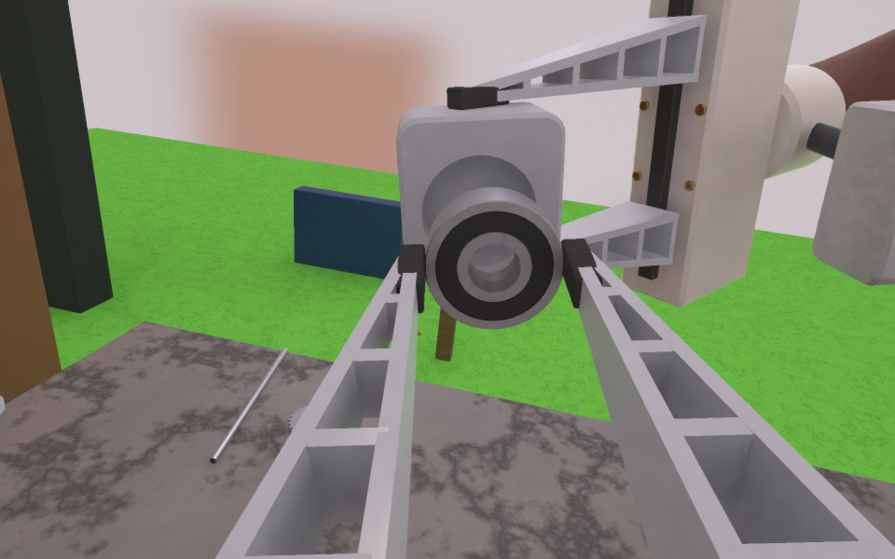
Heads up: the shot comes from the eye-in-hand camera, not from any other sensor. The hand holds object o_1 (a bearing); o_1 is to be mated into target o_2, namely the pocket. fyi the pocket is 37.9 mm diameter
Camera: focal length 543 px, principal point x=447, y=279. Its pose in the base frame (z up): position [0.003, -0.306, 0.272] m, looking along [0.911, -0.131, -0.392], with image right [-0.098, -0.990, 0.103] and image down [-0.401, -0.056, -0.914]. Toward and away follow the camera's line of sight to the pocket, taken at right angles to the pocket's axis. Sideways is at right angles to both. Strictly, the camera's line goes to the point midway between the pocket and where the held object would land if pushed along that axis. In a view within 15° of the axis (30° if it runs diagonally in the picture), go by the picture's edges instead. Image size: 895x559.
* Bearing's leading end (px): x=490, y=250
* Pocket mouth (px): x=479, y=213
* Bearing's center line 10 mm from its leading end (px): x=493, y=262
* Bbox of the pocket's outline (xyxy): [421, 155, 536, 266]
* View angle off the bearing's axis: 21 degrees
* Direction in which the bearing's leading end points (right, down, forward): [0.00, -0.40, 0.92]
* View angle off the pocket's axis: 18 degrees
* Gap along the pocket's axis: 2.36 cm
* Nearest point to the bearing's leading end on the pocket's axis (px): x=488, y=237
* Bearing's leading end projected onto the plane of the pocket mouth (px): x=481, y=225
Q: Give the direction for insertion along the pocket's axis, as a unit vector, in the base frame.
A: [1.00, -0.04, 0.00]
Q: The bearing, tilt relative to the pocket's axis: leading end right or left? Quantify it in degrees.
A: Right, 3 degrees
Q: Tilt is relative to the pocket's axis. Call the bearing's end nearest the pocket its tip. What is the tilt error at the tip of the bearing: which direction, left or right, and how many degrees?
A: Right, 3°
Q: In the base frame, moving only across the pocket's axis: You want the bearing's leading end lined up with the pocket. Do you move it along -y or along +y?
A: +y
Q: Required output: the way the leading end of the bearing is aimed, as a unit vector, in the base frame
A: [1.00, -0.10, 0.00]
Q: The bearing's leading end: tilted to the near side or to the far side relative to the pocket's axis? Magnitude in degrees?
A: Far side, 2 degrees
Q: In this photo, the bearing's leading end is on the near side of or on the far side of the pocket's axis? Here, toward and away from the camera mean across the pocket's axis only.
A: Far side
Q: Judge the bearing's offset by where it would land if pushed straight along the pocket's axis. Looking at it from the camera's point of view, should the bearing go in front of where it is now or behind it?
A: front
